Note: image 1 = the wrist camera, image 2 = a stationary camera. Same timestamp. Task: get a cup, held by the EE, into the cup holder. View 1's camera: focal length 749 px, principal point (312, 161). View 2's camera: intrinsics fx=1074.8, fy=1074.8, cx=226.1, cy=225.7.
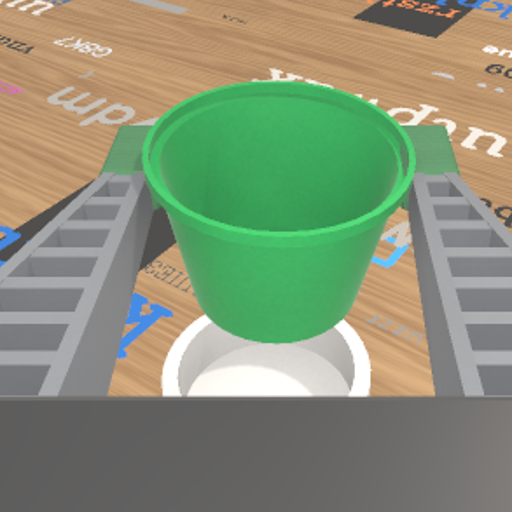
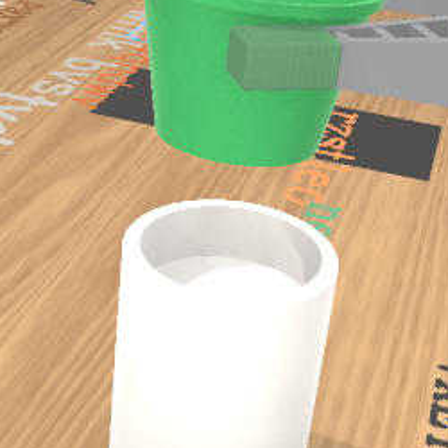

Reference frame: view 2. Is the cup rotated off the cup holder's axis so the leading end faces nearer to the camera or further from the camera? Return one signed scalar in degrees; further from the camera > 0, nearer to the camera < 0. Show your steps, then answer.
If it were straight, the cup would be seen about 67° from end-on
It's seen about 71° from end-on
Its top leans 71 - 67 = 4° further from the camera, so its leading end points nearer to the camera
Answer: -4
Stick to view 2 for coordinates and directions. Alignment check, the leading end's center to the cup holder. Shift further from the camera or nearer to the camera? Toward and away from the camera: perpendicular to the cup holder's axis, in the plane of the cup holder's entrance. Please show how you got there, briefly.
View 2: leading end at (236, 135), cup holder at (231, 248)
View 1: leading end at (276, 280), cup holder at (266, 366)
Let g be the gap along the axis, d the offset away from view 2's camera, and s the offset to the right in view 2
s ≈ -1.4 mm
In view 2 it looks 20.2 mm out along the axis: 0.87 g + 0.49 d = 20.2
In view 1 it looks 2.5 mm across the axis (right is positive): 0.89 d - 0.45 s = 2.5
Solving: g = 22.0 mm, d = 2.1 mm
Answer: nearer
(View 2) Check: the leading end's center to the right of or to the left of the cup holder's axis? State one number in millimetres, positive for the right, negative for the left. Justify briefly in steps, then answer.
Leading end at (236, 135), cup holder at (231, 248)
Gap along the axis ≈ 22.0 mm
Pushed straight in, it lands at (224, 242)
Its miss has a component of 7.6 px to the left
Scale that way ≈ 5.31 px/mm
Offset = 7.6 / 5.31 = 1.4 mm
Answer: -1.4
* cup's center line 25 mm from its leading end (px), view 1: (279, 168)
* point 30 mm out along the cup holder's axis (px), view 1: (261, 248)
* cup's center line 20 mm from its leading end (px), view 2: (252, 26)
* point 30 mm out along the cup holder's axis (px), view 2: (249, 99)
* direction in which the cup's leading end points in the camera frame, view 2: [-0.13, 0.90, 0.41]
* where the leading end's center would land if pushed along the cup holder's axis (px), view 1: (279, 364)
